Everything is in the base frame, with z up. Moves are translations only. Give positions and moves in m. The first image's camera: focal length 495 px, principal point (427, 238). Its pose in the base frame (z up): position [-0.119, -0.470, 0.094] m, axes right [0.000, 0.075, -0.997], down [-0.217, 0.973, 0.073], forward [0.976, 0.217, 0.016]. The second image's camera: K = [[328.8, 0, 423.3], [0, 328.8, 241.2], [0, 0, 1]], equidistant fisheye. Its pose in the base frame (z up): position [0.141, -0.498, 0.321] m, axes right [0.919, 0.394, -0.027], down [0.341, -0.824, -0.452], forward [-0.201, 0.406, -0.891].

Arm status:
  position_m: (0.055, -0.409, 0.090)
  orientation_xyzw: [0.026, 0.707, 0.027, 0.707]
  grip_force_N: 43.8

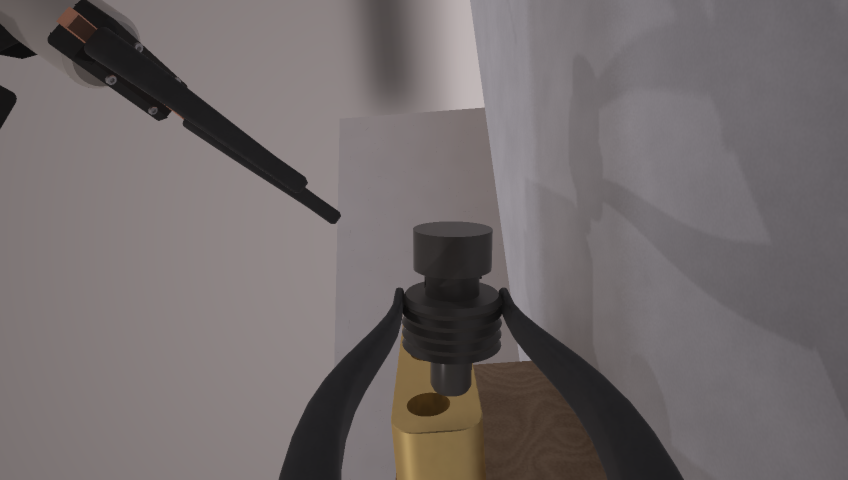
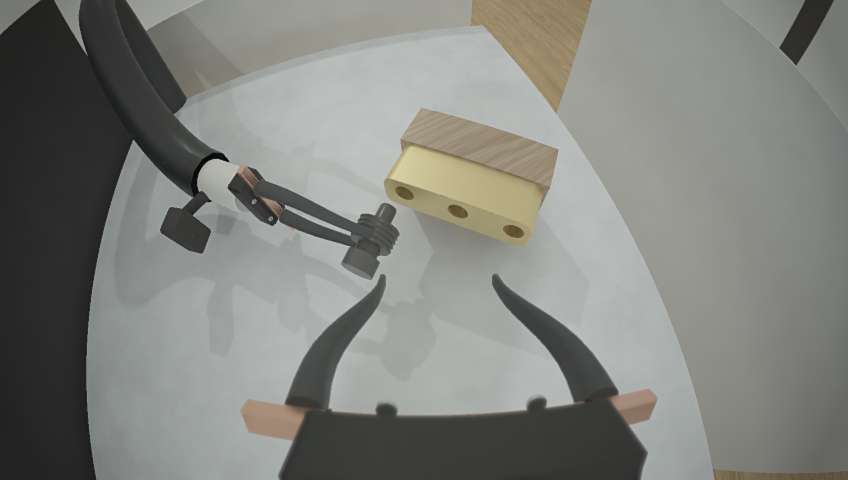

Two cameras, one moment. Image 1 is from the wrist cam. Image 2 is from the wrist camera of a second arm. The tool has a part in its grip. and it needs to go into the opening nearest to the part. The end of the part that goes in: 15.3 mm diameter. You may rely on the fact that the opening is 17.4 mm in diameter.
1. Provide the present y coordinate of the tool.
-0.409 m
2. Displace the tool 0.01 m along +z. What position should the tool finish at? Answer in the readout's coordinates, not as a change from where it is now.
(0.055, -0.409, 0.100)
